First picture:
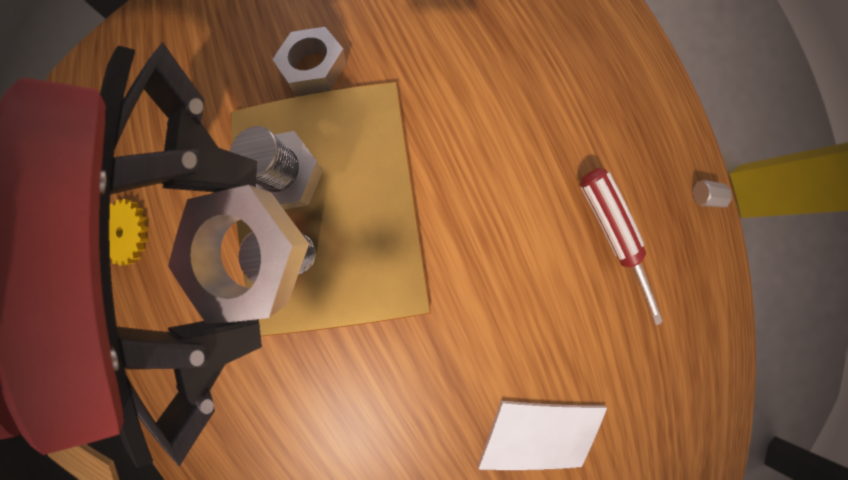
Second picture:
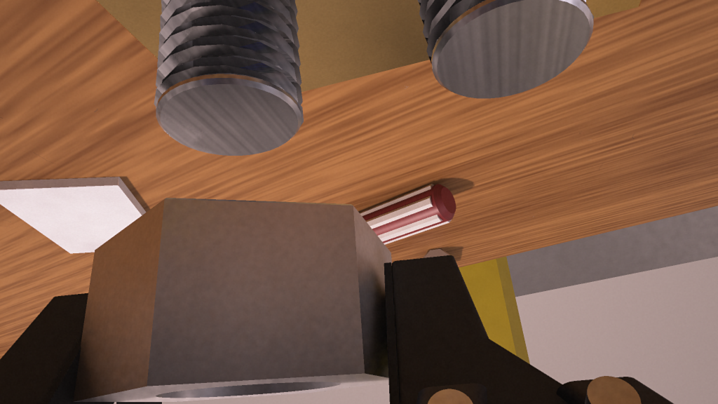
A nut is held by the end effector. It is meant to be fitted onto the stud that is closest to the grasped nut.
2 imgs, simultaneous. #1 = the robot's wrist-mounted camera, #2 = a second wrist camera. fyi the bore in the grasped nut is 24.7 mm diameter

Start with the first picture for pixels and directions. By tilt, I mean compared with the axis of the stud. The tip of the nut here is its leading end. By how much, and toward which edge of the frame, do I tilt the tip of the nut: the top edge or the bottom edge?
2° toward the bottom edge
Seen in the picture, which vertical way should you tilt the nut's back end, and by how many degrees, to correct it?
Up, 2°
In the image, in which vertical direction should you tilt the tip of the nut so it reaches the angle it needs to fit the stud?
Down
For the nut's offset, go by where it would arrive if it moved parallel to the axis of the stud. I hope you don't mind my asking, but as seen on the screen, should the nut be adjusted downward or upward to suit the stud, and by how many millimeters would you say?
Downward, 2.0 mm
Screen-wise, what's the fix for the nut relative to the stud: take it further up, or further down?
Take it further down on the screen.
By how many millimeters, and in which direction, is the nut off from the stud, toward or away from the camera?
3.8 mm toward the camera
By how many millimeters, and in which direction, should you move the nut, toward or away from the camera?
3.8 mm away from the camera
